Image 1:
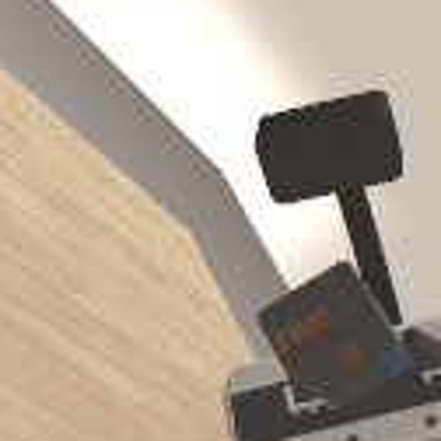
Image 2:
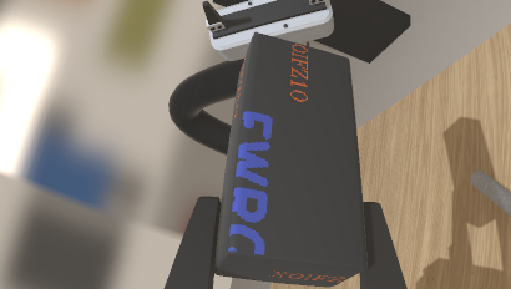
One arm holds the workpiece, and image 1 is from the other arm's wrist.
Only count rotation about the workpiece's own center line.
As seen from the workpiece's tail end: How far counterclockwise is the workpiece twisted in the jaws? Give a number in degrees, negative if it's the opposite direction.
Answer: -17
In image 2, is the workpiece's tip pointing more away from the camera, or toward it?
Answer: Away
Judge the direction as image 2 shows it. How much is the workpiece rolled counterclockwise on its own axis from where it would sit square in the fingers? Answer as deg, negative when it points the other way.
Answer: -17
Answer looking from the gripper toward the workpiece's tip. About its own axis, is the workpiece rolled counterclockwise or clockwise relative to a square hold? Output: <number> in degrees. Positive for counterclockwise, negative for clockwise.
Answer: -17
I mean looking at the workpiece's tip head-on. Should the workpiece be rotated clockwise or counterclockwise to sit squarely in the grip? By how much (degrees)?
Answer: Clockwise, 17°
